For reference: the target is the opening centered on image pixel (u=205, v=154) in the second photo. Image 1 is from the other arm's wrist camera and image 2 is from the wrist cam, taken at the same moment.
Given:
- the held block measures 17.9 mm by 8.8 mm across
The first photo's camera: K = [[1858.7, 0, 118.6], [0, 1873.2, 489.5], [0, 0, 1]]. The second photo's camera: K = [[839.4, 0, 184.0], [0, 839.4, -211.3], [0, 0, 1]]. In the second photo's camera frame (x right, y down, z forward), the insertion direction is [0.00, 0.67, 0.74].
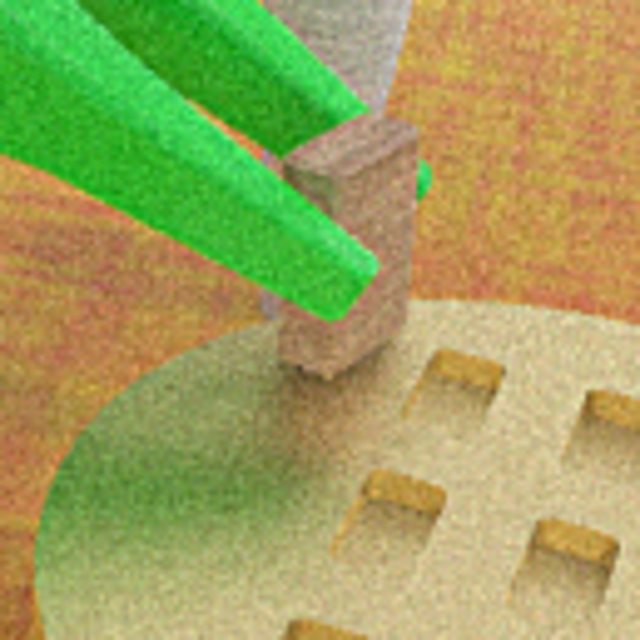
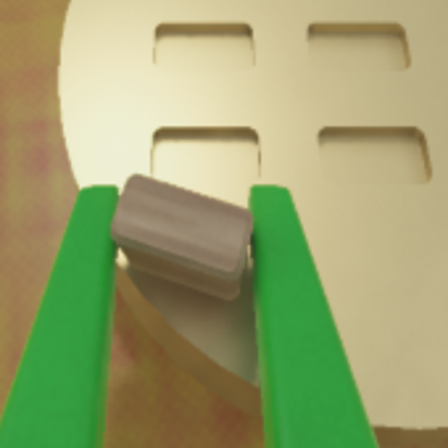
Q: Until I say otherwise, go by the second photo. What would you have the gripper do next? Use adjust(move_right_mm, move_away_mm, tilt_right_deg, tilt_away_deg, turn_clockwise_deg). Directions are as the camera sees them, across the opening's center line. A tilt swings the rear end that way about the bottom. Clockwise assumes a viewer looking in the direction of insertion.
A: adjust(2.2, 15.2, 2, 6, -17)

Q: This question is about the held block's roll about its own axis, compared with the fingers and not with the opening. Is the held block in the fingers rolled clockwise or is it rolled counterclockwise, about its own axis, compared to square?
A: Clockwise
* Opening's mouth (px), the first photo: (454, 392)
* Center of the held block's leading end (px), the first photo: (343, 344)
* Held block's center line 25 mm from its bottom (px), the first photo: (352, 154)
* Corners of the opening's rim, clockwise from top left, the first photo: (436, 345), (510, 364), (473, 442), (396, 420)
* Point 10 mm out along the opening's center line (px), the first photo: (468, 321)
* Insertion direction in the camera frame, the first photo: [-0.06, 0.80, 0.60]
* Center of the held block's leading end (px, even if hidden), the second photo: (188, 253)
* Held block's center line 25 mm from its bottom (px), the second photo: (182, 226)
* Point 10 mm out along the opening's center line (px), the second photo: (206, 133)
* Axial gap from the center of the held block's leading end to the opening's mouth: 0.6 mm
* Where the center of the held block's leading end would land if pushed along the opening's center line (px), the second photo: (188, 254)
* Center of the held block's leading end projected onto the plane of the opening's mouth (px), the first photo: (343, 348)
